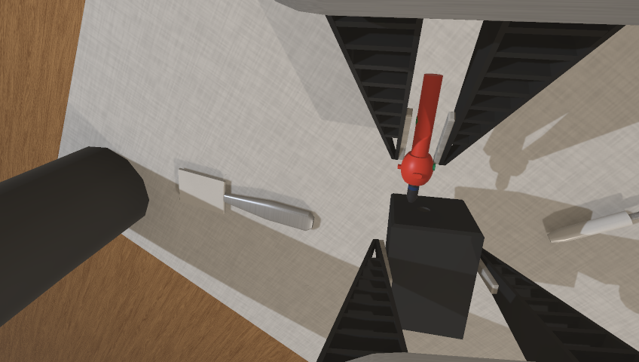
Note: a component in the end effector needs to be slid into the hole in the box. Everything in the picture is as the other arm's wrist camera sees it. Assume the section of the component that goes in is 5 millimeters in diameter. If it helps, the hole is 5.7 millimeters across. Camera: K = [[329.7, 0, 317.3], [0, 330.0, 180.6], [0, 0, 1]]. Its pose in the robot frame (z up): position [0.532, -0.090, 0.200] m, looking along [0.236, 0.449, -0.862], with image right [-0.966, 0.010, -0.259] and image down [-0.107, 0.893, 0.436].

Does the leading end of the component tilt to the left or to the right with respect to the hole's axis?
Left
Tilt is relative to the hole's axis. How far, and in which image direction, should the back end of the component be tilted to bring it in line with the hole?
2.6° to the left
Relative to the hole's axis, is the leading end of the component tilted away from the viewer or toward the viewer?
Away
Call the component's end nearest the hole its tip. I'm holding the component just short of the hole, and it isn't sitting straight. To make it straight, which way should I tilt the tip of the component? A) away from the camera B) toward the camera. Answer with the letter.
B
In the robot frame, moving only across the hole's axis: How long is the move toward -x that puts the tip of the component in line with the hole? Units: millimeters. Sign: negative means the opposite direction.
6.1
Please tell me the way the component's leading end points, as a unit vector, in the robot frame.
[0.04, 1.00, 0.02]
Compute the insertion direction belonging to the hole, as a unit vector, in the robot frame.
[0.00, 0.99, 0.14]
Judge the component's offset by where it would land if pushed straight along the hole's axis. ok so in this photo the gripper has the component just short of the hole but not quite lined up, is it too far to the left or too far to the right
too far to the left
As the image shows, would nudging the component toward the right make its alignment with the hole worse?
No
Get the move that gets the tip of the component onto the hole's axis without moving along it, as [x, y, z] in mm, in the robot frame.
[-6.1, -0.2, 1.4]
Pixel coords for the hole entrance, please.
[423, 209]
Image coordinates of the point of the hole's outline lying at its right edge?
[430, 210]
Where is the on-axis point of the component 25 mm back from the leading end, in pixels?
[419, 152]
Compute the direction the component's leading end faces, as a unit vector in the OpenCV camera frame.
[-0.03, 0.90, 0.44]
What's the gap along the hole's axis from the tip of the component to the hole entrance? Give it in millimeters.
2.6 mm
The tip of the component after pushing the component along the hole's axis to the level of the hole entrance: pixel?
[410, 206]
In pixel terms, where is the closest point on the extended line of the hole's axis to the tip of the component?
[424, 204]
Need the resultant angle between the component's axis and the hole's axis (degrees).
6.9
